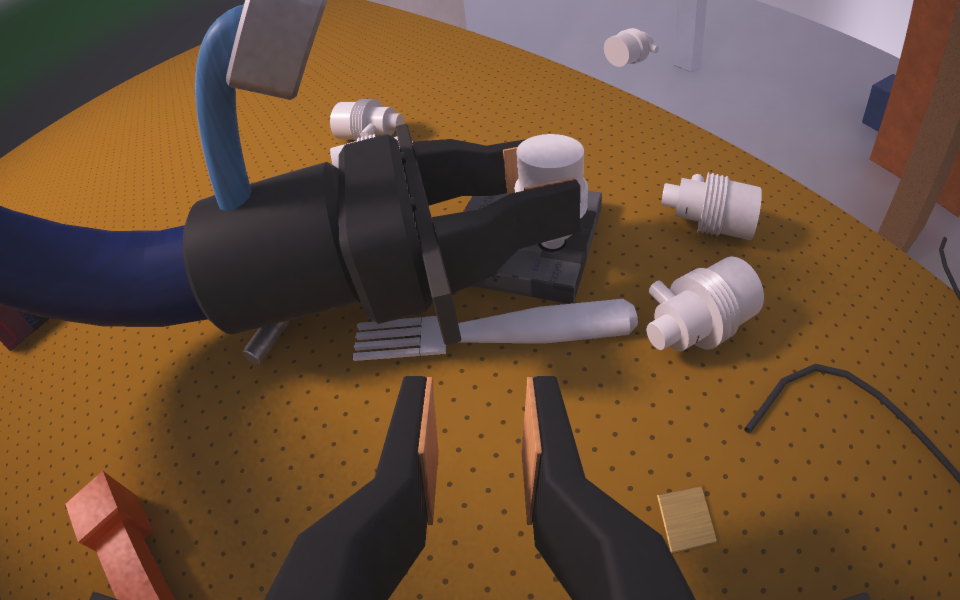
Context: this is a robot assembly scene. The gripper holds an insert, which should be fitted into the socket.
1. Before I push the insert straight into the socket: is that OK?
Yes. It's lined up and straight, so slide it straight in.
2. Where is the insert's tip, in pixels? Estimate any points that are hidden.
[552, 241]
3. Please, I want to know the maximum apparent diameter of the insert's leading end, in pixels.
23
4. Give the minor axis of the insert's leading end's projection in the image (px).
15
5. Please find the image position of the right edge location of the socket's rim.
[565, 241]
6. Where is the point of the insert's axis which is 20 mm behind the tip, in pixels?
[551, 205]
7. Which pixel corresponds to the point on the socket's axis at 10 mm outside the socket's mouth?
[551, 224]
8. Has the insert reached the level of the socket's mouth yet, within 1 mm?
Yes
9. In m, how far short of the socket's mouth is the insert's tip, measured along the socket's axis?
0.0002 m
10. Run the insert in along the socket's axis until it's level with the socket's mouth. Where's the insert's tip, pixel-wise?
[552, 241]
